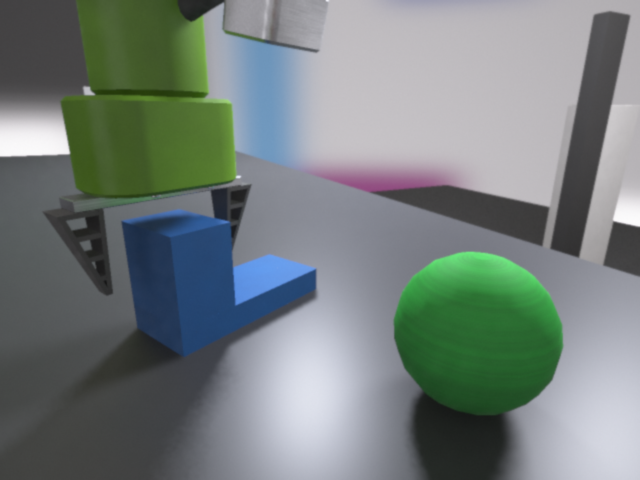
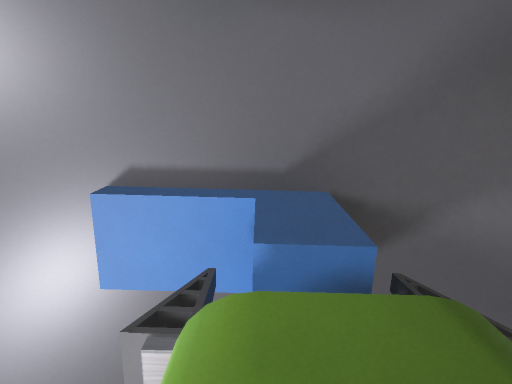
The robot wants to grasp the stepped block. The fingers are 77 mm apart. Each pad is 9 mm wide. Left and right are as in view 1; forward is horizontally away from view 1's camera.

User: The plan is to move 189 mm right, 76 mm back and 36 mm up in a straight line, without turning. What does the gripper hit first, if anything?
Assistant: Nothing
